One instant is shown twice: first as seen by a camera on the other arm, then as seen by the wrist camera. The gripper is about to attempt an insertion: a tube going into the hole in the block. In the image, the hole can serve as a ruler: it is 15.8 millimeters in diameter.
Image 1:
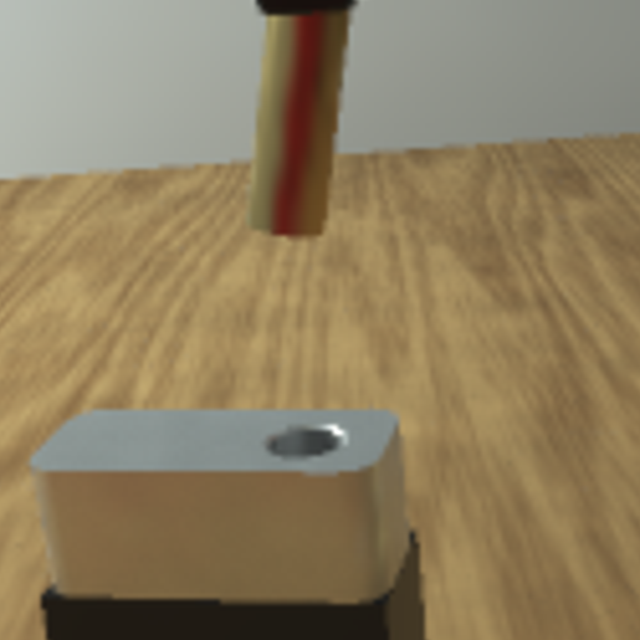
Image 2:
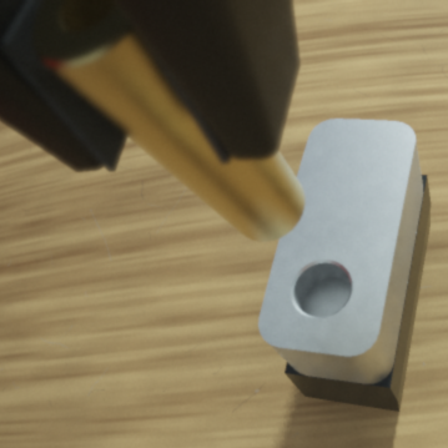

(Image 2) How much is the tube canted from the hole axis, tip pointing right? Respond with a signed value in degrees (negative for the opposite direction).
-2

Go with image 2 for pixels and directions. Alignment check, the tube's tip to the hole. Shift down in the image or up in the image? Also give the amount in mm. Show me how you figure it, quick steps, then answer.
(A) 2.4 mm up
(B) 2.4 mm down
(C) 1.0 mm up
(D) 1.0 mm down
Tip at (267, 204), hole at (321, 288)
Gap along the axis ≈ 45.3 mm
Pushed straight in, it lands at (320, 291)
Its miss has a component of 3.5 px down in the image
Scale that way ≈ 3.47 px/mm
Offset = 3.5 / 3.47 = 1.0 mm
Answer: C

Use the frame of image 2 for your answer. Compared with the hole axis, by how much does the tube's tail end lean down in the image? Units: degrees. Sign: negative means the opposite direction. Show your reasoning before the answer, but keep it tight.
Tip at (267, 204)
50 mm back along its center line: (158, 80)
If it were straight, that would be at (160, 21)
The difference has a component of 59.7 px down in the image
At about 5.63 px/mm, that's 59.7 / 5.63 = 10.6 mm
Its tail end leans asin(10.6 / 50) = 12° that way, so its tip points up in the image
Answer: 12
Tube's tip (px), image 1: (285, 226)
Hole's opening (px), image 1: (305, 440)
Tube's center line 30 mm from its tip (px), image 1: (302, 71)
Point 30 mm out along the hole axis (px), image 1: (289, 302)
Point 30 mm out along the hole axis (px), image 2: (289, 235)
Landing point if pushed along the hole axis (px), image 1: (310, 440)
